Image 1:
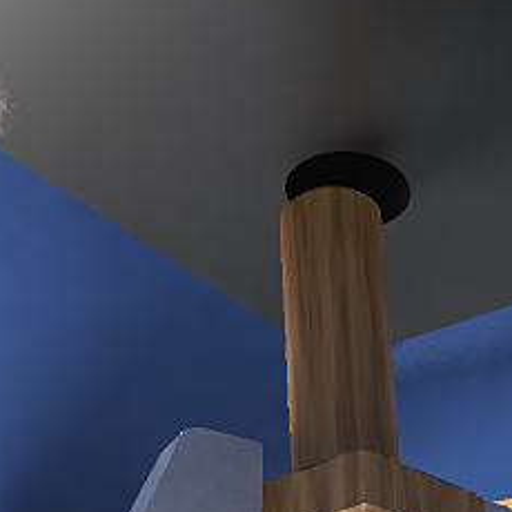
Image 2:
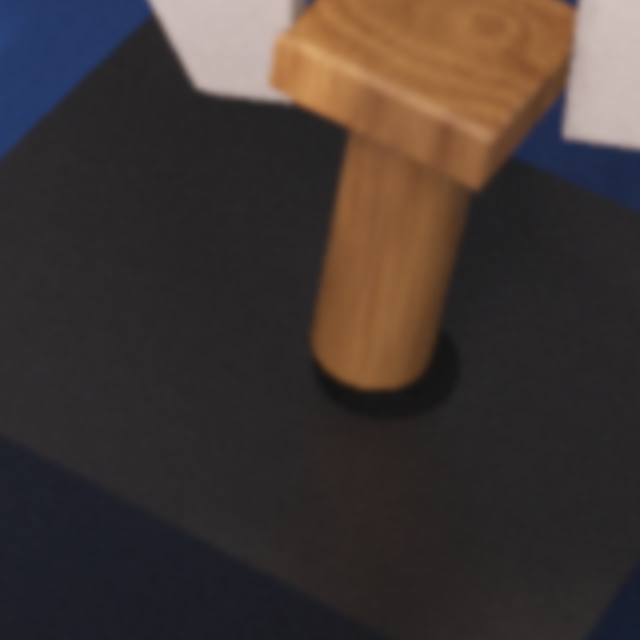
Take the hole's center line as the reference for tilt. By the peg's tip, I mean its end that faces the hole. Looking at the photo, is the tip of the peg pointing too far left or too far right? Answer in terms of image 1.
It's pointing too far left.
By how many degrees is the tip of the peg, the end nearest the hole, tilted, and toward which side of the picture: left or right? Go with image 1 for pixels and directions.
7° to the left
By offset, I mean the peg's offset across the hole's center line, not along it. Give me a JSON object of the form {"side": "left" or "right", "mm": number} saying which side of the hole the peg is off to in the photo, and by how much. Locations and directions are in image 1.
{"side": "left", "mm": 1.5}
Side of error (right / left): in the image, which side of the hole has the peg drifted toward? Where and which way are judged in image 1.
Left
